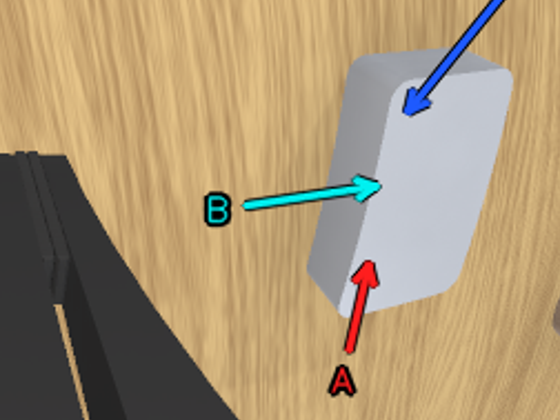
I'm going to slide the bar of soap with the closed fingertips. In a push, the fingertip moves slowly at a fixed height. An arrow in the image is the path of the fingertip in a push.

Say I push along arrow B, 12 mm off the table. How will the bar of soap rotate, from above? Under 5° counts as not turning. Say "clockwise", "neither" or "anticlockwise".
neither

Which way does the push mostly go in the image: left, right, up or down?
right

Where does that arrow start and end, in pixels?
From [246, 205] to [375, 186]
